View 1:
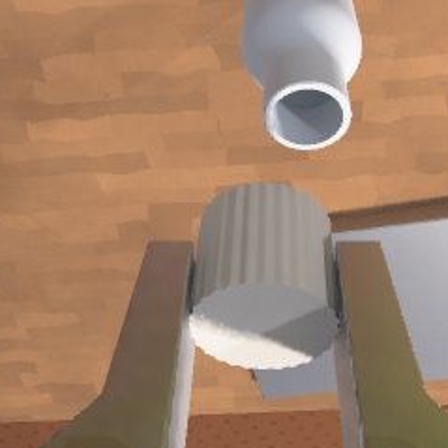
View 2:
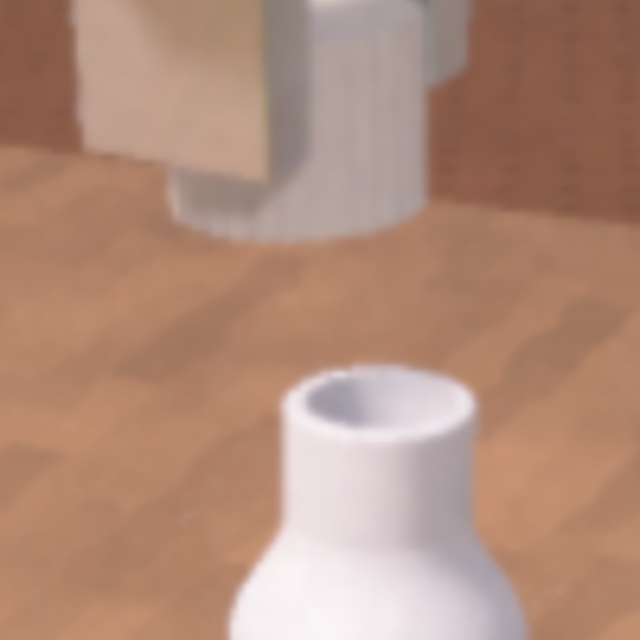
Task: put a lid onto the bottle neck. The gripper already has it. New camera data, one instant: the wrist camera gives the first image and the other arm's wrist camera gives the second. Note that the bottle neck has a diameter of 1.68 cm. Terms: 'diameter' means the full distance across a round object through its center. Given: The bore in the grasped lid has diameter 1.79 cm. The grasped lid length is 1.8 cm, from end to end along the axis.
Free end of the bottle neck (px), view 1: [307, 117]
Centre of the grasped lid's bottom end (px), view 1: [265, 227]
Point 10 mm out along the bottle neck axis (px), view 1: [310, 156]
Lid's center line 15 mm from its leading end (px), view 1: [263, 310]
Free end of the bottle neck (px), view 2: [380, 400]
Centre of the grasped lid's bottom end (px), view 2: [298, 203]
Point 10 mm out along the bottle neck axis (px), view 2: [381, 296]
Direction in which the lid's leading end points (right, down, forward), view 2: [0.09, 0.93, 0.36]
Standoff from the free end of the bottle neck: 14 mm
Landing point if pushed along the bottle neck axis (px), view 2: [298, 348]
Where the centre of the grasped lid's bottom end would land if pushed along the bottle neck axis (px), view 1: [265, 167]
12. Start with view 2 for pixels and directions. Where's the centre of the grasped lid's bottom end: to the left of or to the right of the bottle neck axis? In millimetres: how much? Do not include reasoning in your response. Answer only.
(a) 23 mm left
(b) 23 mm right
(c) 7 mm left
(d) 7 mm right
c
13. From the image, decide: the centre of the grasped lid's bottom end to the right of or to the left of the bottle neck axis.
Left
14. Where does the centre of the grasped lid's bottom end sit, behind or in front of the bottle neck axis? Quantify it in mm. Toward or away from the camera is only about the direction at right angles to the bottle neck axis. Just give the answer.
Behind, 13 mm
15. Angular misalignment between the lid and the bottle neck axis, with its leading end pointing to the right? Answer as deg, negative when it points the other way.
2
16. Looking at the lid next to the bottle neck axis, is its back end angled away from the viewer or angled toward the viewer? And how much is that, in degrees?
Away, 2°
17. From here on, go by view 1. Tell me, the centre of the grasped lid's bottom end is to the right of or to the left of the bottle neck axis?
Left
